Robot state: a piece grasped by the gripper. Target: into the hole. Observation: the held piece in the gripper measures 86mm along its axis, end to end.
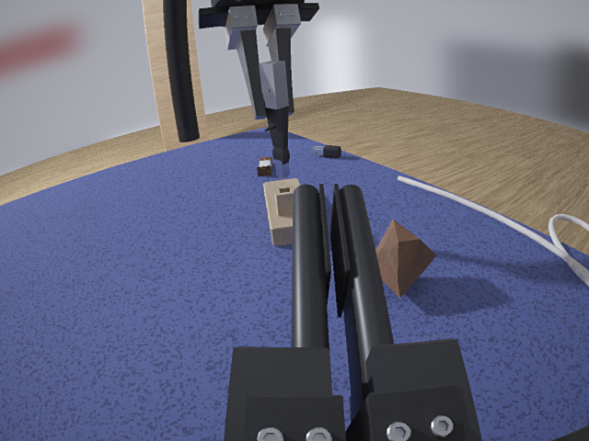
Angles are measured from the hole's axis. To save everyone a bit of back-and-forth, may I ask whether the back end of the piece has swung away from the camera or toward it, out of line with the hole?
Toward

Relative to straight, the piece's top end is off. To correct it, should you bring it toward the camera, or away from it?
away

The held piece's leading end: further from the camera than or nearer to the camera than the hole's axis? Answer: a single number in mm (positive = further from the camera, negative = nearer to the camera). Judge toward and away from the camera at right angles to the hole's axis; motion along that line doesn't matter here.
0.0

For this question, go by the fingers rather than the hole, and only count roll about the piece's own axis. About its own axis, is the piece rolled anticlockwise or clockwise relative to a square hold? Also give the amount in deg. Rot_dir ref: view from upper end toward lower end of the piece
Can't tell exactly from this view: somewhere between 9° anticlockwise and 58° anticlockwise. I'd look again from closer, or from another side.

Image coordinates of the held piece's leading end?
(283, 177)

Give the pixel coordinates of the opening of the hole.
(284, 190)

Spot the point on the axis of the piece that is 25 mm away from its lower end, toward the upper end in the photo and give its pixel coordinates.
(280, 146)

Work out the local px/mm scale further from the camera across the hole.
0.5

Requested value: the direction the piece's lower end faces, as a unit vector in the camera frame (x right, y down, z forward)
[0.07, 0.83, 0.55]

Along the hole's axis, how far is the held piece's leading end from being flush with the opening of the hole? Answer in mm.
10.4 mm

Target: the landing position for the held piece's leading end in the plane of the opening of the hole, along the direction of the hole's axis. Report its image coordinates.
(284, 190)
